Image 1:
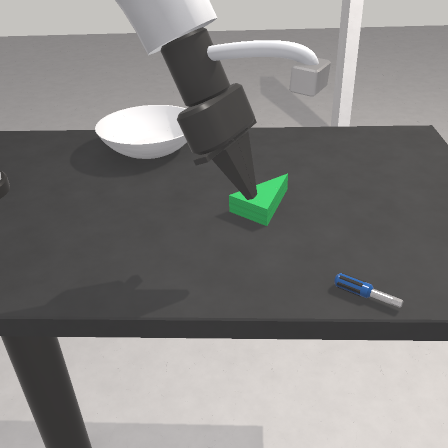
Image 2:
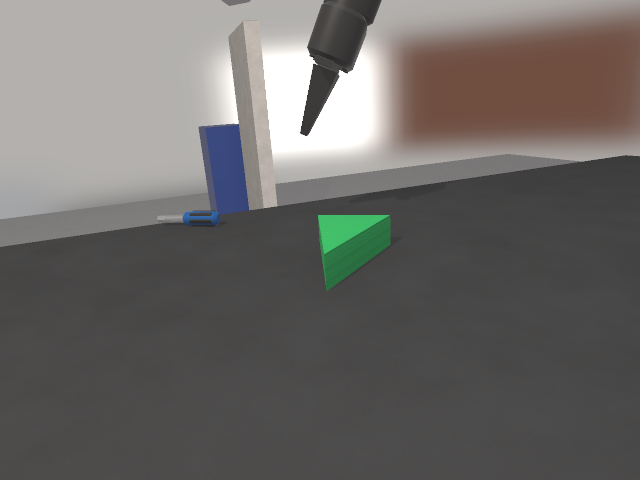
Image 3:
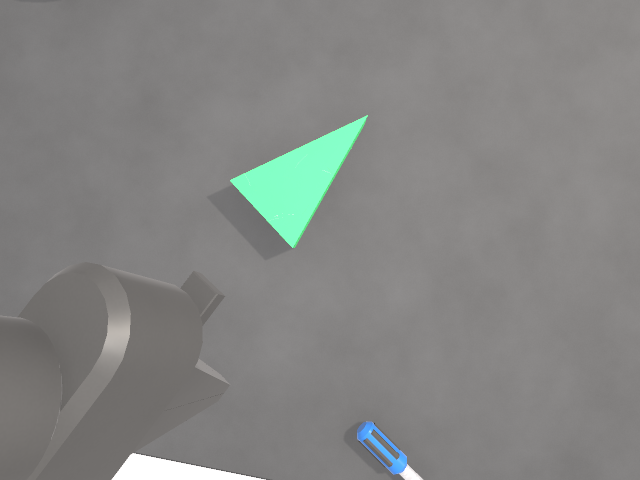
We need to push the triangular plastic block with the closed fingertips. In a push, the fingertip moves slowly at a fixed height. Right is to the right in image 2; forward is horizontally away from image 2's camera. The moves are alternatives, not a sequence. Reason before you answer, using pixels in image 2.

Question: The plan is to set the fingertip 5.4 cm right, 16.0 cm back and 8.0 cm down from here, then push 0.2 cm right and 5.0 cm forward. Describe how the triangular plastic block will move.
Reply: Center of mass: (346, 241)
Path: (382, 261) to (376, 239)
Looking along the push, its line passes 2.5 cm right of the center of mass.
Pushing on the right turns it counterclockwise.
Answer: It slides, and turns counterclockwise by about 10° (seen from above).

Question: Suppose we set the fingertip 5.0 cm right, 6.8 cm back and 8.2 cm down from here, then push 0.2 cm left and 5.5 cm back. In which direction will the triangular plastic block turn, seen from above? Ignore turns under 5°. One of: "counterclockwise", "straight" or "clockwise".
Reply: Center of mass: (346, 241)
Path: (363, 228) to (367, 247)
Looking along the push, its line passes 1.6 cm left of the center of mass.
Pushing on the left turns it clockwise.
Answer: clockwise
